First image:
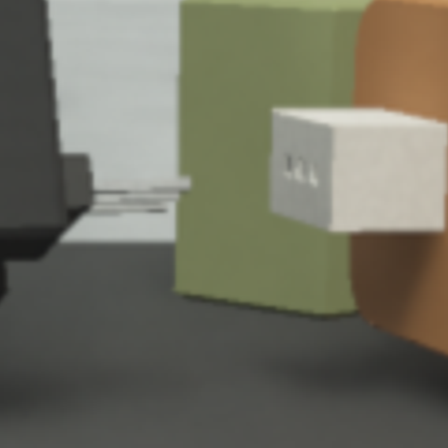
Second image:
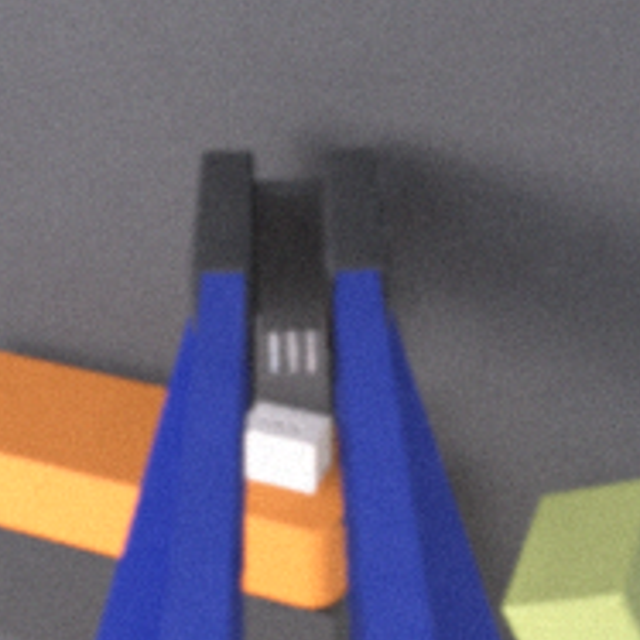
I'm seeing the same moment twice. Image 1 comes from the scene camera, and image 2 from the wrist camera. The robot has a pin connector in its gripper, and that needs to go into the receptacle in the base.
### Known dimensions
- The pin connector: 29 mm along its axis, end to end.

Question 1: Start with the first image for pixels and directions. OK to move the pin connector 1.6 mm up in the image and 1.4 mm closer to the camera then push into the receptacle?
Not yet. Roll the pin connector 22° clockwise, as seen from its back end. Then make that move, and push it straight in.
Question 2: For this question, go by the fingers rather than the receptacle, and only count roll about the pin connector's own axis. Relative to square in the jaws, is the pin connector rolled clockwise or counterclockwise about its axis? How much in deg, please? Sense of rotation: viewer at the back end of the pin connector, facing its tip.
0°
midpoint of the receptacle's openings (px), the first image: (301, 169)
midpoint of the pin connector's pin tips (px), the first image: (177, 195)
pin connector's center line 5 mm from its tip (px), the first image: (106, 197)
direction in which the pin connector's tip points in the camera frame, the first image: [0.95, -0.07, 0.31]
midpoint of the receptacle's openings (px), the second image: (281, 423)
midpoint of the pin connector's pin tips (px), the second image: (293, 369)
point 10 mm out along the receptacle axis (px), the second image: (279, 364)
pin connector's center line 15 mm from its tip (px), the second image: (290, 276)
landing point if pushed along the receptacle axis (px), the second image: (294, 418)
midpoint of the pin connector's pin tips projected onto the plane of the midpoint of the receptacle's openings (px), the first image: (294, 193)
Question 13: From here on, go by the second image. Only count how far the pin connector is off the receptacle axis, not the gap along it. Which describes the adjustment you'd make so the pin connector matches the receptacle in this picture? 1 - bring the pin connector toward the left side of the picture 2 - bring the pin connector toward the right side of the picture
1
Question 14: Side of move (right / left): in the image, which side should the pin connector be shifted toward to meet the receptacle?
Left
